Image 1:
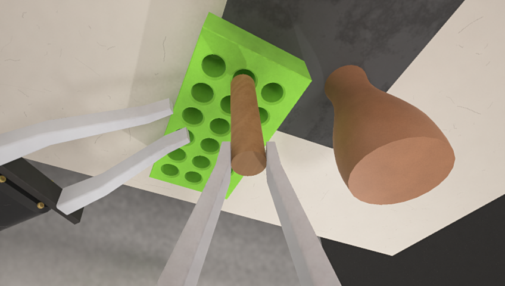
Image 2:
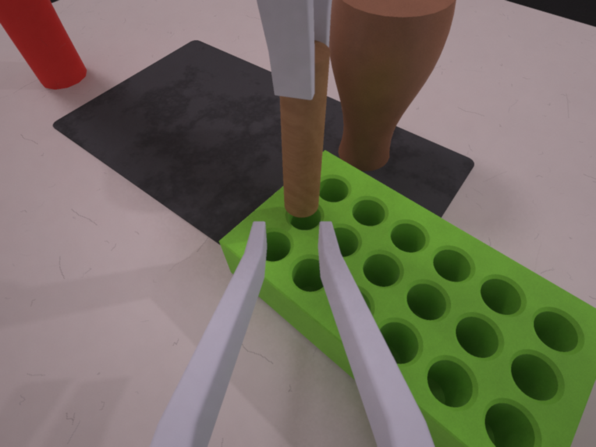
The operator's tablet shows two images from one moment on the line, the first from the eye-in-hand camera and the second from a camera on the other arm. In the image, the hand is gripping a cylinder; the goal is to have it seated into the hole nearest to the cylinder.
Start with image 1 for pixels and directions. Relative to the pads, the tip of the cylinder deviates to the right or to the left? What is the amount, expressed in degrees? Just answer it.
Left, 3°
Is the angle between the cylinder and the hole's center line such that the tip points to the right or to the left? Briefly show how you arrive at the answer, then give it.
Tip at (242, 85)
50 mm back along its center line: (245, 117)
If it were straight, that would be at (241, 117)
The difference has a component of 3.8 px to the right
At about 1.31 px/mm, that's 3.8 / 1.31 = 2.9 mm
Its back end leans asin(2.9 / 50) = 3° that way, so its tip points to the left
So: Left
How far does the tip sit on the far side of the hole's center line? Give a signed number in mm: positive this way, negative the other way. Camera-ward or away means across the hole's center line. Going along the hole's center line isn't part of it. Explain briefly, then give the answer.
Image 1: tip at (242, 85), hole at (244, 81)
Image 2: tip at (301, 204), hole at (304, 214)
Let g be the gap along the axis, d the offset away from image 1's camera, and s the offset to the right in image 1
s ≈ -1.2 mm
In image 1 it looks 4.1 mm out along the axis: 0.46 g + 0.89 d = 4.1
In image 2 it looks 7.0 mm out along the axis: 0.59 g - 0.24 d + 0.77 s = 7.0
Solving: g = 12.6 mm, d = -1.9 mm
So: -1.9
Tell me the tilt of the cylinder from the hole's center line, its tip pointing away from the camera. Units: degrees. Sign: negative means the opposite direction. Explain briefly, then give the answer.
If it were straight, the cylinder would be seen about 28° from end-on
It's seen about 29° from end-on
Its back end leans 29 - 28 = 1° further from the camera, so its tip points nearer to the camera
So: -1
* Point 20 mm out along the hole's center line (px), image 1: (243, 91)
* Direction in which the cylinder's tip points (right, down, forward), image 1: [-0.07, -0.66, 0.75]
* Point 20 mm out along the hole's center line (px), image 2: (304, 196)
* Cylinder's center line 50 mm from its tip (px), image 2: (302, 142)
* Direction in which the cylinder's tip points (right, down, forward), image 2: [0.00, 0.61, 0.79]
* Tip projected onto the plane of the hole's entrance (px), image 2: (301, 215)
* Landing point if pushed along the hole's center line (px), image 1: (242, 79)
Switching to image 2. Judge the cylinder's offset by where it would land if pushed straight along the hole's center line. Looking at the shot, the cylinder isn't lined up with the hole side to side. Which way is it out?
Left
